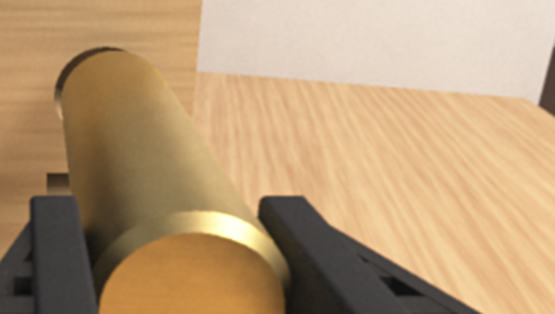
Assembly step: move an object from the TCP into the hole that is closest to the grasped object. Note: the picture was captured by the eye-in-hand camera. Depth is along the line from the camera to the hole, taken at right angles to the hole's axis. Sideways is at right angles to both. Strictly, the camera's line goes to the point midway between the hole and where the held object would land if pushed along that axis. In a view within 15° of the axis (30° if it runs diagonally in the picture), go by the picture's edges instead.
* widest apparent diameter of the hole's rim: 100 px
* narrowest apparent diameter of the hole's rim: 93 px

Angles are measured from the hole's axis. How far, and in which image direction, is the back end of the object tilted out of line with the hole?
2° to the left

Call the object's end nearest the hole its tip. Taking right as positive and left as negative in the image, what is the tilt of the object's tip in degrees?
2°
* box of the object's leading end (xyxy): [67, 56, 159, 142]
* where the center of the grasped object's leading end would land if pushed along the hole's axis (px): [107, 86]
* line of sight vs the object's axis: 21°
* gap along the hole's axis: 1.2 cm
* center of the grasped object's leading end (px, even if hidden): [113, 100]
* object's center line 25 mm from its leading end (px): [125, 134]
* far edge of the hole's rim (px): [122, 136]
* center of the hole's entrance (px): [103, 94]

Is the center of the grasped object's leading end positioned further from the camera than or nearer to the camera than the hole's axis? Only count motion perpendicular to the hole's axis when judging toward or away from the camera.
nearer

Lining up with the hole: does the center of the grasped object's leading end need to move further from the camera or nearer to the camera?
further
